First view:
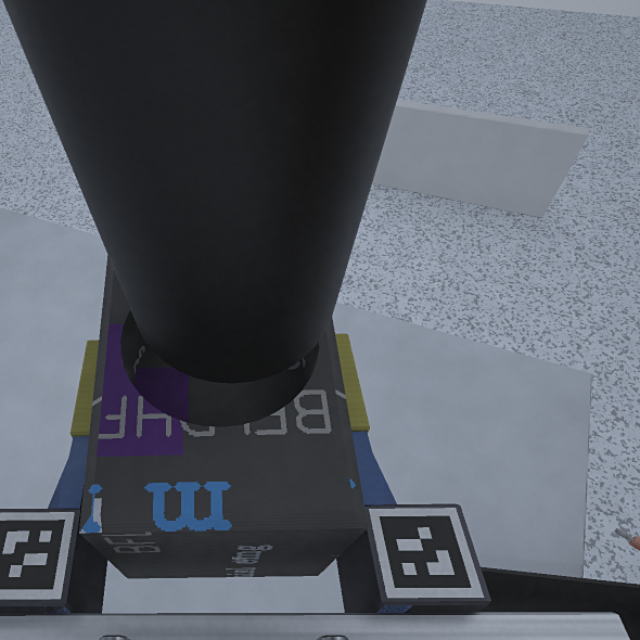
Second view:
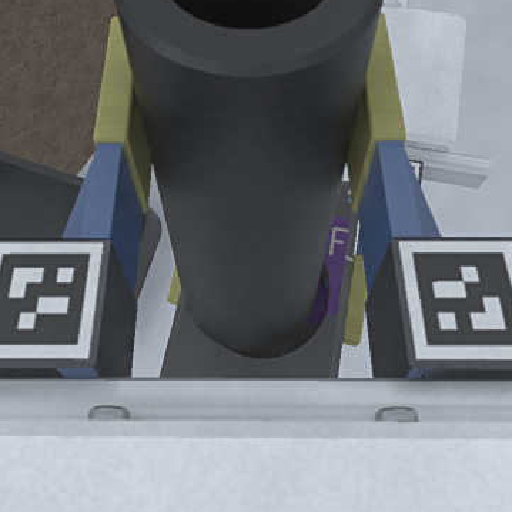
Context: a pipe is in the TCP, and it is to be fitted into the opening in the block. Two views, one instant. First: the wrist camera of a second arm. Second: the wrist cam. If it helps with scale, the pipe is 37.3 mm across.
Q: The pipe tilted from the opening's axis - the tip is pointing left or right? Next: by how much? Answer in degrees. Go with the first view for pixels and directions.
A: right, 3 degrees

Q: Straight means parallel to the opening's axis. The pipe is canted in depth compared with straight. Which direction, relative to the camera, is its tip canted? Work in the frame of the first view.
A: Away from the camera

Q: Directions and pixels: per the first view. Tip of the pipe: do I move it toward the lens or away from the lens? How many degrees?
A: Toward the lens, 7°

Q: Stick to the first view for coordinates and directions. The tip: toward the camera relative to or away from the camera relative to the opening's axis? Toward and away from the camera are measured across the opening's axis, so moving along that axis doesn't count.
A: away

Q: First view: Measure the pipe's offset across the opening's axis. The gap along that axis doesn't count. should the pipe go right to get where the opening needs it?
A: no
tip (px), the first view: (232,290)
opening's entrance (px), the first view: (218,336)
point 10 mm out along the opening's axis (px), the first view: (218,306)
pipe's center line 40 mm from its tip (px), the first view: (221,91)
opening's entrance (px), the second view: (261,286)
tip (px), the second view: (248,282)
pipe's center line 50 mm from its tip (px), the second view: (248,199)
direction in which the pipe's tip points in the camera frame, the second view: [0.03, 0.60, 0.80]
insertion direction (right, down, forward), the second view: [0.10, 0.51, 0.85]
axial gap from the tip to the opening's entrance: 11.6 mm
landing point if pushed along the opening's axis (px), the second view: (251,292)
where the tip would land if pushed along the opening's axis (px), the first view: (231,327)
